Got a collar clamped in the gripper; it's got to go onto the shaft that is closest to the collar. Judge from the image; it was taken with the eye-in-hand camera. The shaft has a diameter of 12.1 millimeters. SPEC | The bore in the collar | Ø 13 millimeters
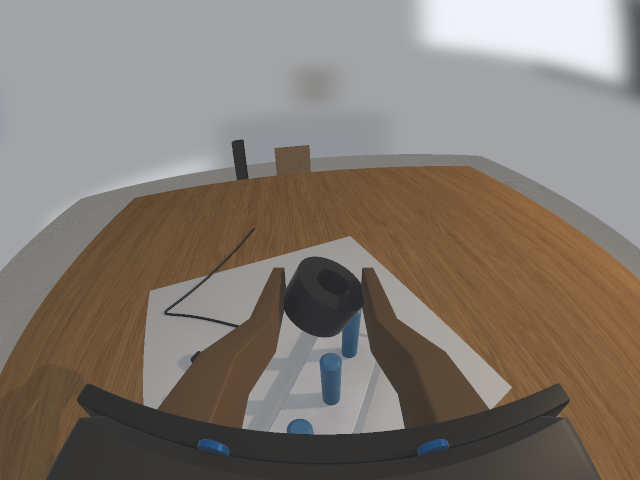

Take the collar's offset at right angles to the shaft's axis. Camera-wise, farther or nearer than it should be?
Nearer

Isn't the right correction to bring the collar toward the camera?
No

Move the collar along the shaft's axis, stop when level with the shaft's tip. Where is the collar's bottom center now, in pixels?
(319, 371)

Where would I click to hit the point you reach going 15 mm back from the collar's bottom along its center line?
(332, 282)

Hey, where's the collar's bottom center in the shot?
(314, 309)

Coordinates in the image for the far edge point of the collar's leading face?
(314, 286)

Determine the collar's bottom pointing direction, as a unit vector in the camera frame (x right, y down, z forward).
[-0.44, 0.78, 0.44]

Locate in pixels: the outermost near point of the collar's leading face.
(315, 336)

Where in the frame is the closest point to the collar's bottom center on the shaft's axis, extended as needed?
(329, 295)

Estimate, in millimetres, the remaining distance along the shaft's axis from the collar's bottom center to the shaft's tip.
49 mm
